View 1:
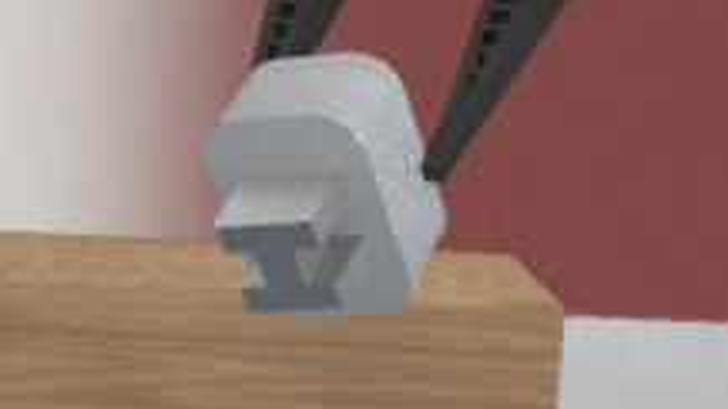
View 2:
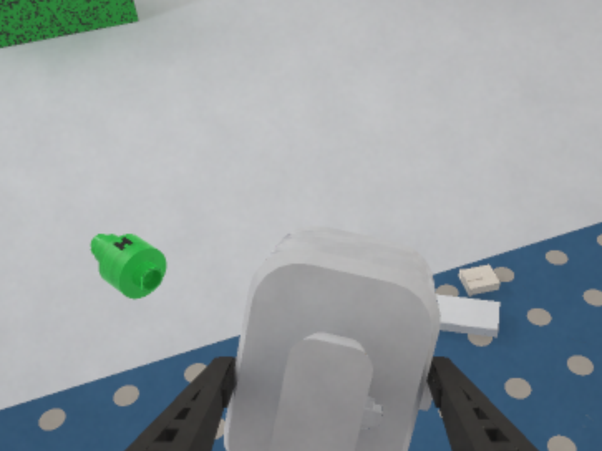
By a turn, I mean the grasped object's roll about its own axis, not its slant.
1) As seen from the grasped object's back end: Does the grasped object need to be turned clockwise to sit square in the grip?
No
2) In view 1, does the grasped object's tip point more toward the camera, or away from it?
Toward
